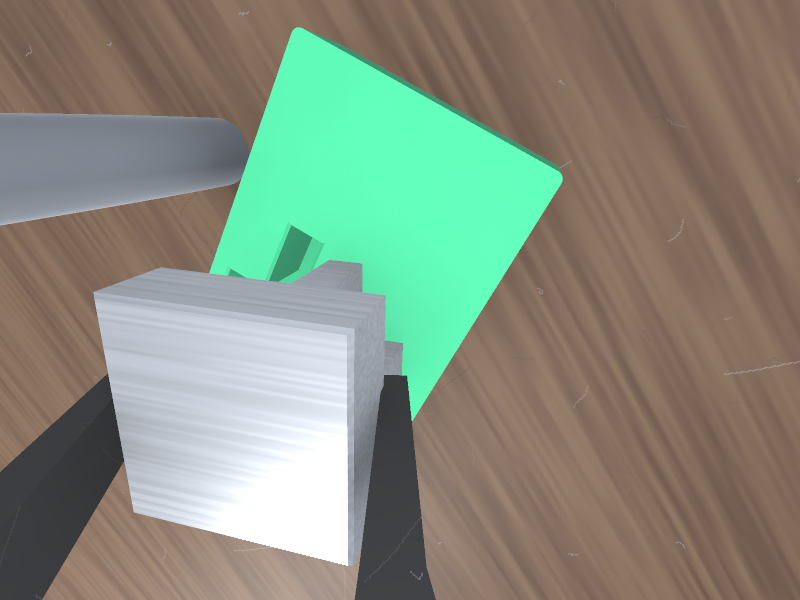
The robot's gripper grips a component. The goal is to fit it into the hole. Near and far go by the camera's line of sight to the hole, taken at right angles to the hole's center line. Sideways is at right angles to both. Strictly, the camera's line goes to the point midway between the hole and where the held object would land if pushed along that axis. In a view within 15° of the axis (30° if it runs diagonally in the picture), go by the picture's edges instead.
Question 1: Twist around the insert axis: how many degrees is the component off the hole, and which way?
24.7°, counterclockwise
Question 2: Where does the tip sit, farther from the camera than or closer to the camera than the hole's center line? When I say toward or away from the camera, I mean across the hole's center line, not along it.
Closer
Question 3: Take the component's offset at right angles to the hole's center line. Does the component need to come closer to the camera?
No.
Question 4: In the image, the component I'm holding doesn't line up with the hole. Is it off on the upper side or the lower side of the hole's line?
lower
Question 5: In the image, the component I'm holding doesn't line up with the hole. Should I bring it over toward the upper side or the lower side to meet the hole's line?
upper
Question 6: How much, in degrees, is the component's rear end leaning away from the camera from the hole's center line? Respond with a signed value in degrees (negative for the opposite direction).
0.0
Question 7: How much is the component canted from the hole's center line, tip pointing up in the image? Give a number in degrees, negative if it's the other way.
0.0
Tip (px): (346, 319)
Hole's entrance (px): (284, 285)
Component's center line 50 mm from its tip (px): (269, 393)
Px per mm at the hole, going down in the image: 3.0
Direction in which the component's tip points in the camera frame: [0.24, -0.32, 0.92]
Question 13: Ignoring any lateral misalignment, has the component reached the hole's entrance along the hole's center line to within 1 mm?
Yes
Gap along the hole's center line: 0 mm
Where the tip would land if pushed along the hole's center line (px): (346, 319)
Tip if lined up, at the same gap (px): (283, 285)
